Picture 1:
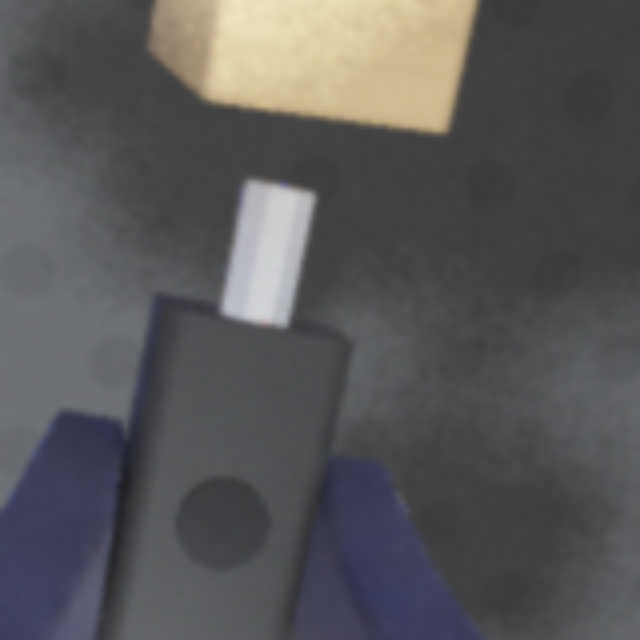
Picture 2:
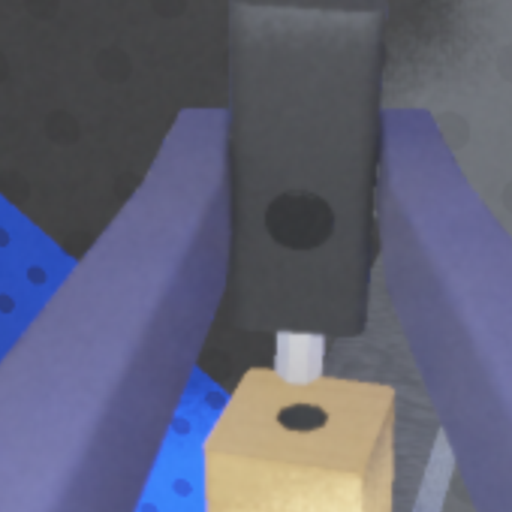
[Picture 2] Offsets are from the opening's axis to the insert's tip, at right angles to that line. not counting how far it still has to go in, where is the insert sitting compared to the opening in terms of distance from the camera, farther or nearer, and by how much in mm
nearer, 1.1 mm

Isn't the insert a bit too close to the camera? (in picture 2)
Yes

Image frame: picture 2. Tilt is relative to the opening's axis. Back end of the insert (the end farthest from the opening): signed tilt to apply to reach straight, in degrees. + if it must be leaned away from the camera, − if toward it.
10°

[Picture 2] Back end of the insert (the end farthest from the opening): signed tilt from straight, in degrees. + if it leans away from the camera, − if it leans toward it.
-10°
